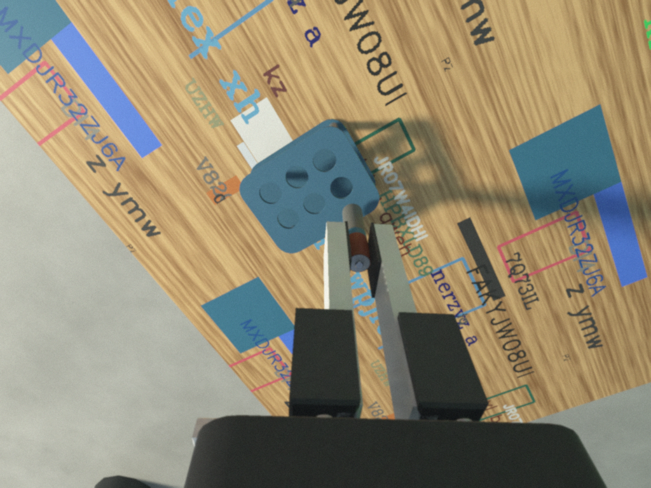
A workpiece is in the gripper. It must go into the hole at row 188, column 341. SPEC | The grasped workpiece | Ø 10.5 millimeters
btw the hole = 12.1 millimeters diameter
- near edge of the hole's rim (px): (341, 176)
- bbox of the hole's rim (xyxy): [330, 176, 352, 198]
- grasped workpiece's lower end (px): (352, 211)

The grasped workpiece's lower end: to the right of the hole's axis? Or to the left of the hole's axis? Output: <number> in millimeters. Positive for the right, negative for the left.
+5.3

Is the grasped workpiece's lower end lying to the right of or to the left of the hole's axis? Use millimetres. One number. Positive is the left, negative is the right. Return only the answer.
-5.3
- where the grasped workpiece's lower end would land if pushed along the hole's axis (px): (351, 208)

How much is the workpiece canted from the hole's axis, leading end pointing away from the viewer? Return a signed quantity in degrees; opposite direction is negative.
-10

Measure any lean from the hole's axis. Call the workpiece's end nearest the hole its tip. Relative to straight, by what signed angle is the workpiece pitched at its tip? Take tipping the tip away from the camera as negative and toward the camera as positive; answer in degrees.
+10°

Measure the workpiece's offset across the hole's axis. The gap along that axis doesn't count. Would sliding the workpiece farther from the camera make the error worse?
Yes

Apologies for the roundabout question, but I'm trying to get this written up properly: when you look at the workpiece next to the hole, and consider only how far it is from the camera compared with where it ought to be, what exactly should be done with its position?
Move it closer to the camera

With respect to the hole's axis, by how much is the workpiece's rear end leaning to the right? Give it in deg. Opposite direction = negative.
+3
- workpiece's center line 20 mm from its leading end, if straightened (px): (353, 226)
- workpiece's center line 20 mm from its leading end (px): (354, 232)
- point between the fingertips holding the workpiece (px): (356, 239)
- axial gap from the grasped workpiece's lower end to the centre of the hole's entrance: 5.8 mm
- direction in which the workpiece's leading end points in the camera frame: [-0.01, -0.58, 0.82]
